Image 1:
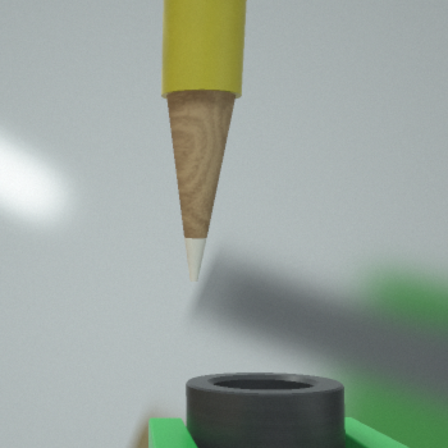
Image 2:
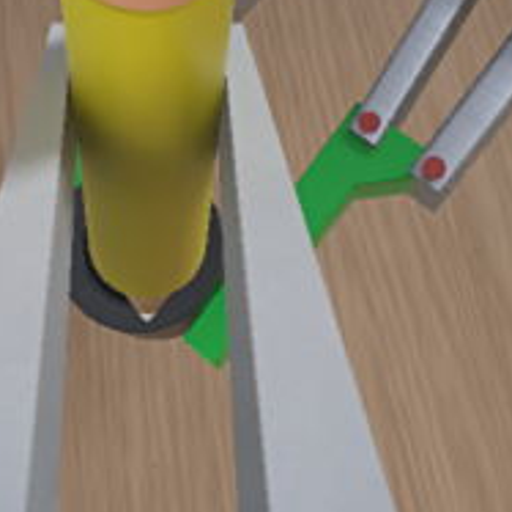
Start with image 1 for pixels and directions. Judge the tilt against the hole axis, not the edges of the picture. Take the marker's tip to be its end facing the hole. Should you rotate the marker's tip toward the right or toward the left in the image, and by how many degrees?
Toward the right, 4°
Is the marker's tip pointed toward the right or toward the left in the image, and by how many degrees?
Toward the left, 4°
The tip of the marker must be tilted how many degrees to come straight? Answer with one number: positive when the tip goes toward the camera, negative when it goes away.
+14°
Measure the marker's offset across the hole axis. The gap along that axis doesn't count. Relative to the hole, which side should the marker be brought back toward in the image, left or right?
Right
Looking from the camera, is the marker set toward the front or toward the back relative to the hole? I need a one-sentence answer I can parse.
It is set toward the back.
